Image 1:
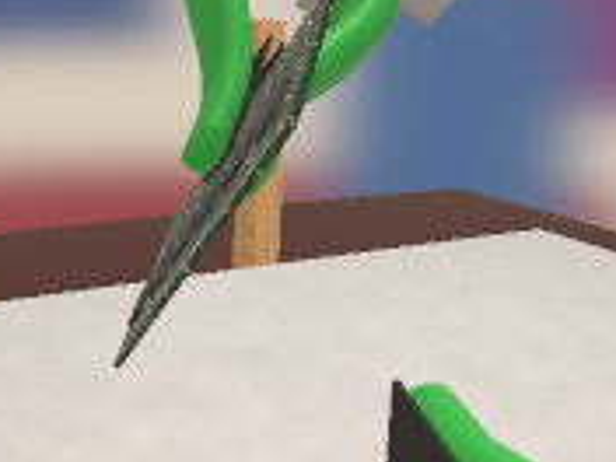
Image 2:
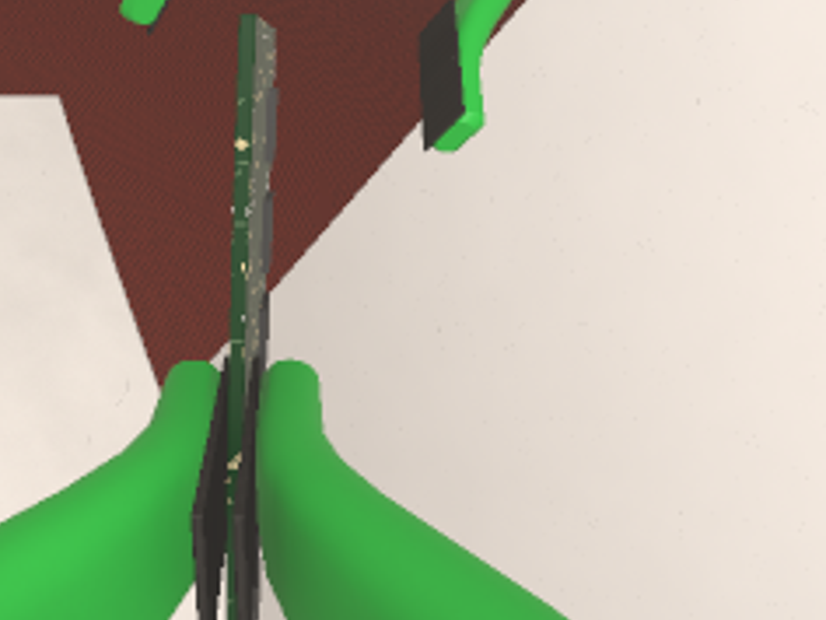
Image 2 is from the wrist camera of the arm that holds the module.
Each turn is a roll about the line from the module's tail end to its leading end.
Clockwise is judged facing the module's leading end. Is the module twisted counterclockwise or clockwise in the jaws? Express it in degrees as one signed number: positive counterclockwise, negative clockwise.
3
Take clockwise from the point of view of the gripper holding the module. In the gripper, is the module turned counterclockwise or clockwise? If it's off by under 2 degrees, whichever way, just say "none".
Clockwise
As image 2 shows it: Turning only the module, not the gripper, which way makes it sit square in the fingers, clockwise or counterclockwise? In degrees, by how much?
3 degrees counterclockwise
